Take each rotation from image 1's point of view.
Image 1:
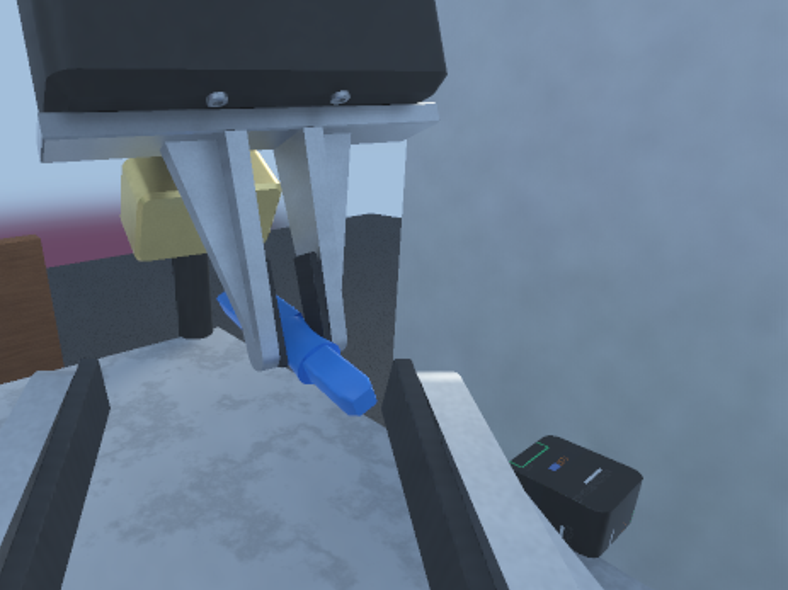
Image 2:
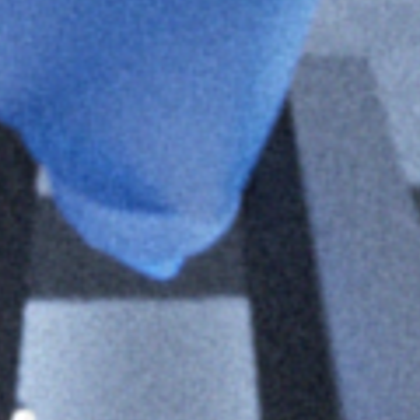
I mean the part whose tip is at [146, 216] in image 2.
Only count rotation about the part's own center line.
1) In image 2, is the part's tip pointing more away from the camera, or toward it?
Away
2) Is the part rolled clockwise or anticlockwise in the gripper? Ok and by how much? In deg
Anticlockwise, 27°
